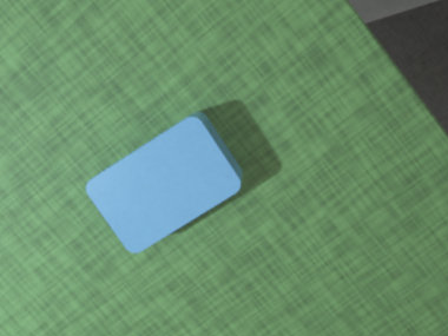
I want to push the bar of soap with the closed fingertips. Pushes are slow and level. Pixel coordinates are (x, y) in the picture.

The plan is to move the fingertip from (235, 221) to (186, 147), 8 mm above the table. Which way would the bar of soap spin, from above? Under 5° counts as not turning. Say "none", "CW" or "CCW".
CCW
